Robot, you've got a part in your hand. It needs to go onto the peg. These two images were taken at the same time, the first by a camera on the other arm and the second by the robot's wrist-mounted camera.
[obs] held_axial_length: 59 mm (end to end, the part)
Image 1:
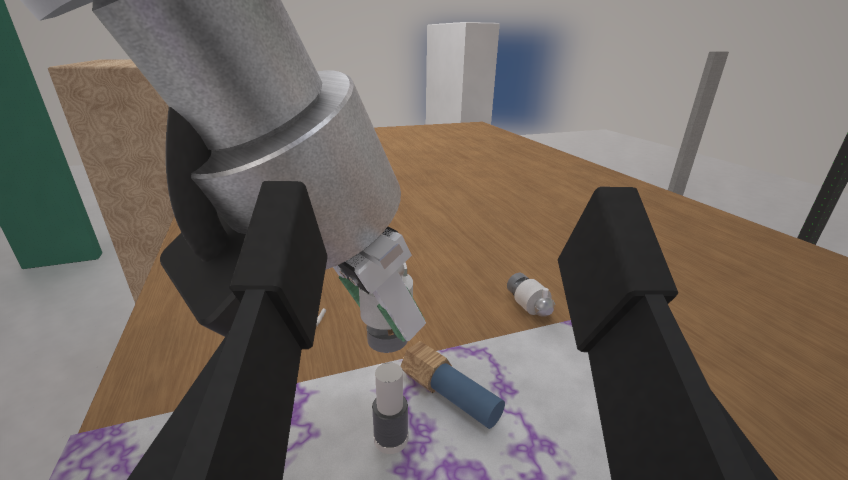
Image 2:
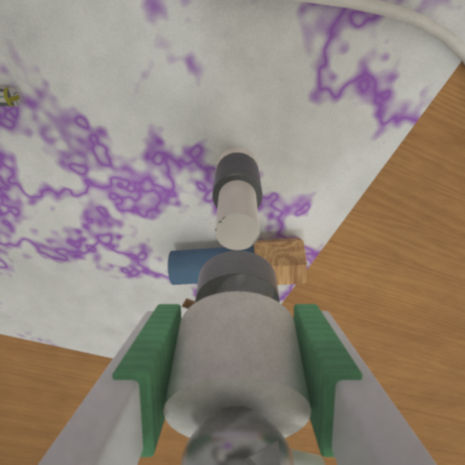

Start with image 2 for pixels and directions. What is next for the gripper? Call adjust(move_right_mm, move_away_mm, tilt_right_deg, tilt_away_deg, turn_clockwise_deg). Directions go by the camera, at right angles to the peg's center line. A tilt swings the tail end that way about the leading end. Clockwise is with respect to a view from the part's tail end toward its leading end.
adjust(0.0, 0.0, 0, 0, 0)
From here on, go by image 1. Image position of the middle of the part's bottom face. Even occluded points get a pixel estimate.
[387, 339]
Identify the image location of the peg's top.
[388, 372]
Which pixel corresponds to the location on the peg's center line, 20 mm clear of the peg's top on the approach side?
[388, 348]
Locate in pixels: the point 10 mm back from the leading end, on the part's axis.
[387, 326]
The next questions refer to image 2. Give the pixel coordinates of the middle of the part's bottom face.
[237, 280]
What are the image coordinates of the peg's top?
[237, 232]
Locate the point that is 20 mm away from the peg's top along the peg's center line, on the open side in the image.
[237, 265]
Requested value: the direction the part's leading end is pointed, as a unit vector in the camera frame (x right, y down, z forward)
[0.00, -0.58, 0.81]
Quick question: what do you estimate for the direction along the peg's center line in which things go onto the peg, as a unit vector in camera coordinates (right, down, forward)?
[0.00, -0.58, 0.81]
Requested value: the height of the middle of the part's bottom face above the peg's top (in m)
0.0274 m
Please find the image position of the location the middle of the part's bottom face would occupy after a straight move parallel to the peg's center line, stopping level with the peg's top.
[237, 232]
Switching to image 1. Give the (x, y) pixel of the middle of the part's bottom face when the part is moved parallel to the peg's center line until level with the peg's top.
[388, 372]
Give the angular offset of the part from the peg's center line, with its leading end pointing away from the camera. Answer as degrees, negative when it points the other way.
0
